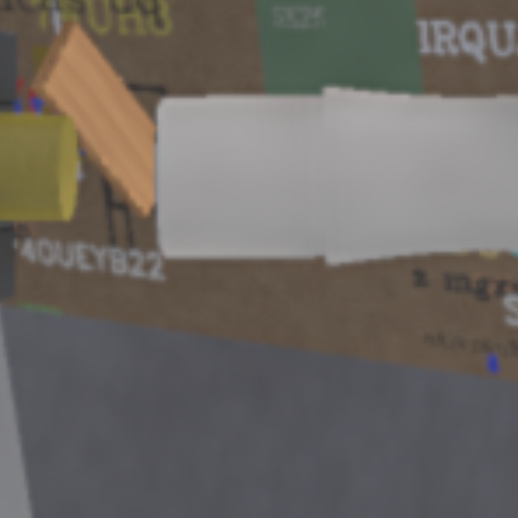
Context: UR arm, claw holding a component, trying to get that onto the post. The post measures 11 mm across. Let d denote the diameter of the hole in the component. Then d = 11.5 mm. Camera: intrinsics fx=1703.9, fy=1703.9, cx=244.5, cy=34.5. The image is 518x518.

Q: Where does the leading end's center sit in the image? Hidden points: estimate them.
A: (162, 177)

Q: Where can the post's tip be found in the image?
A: (68, 167)

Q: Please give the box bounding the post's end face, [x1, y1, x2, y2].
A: [58, 115, 77, 220]

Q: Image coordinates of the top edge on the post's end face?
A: (69, 114)

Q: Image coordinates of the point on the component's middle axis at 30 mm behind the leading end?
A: (458, 174)

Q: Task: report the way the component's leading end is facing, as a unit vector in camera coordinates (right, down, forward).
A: [-1.00, 0.02, 0.07]

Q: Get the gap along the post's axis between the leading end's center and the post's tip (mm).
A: 10 mm

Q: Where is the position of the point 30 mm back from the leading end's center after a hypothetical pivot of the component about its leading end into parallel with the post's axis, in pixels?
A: (458, 180)

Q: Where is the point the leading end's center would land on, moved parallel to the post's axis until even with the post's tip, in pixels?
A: (64, 176)

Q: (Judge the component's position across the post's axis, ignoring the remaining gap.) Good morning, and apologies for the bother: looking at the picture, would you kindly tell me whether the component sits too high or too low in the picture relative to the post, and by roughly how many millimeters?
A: Too low, by 1 mm

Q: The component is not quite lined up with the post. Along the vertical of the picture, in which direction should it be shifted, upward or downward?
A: Upward

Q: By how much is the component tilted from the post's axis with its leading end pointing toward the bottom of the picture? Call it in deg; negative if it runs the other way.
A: 1
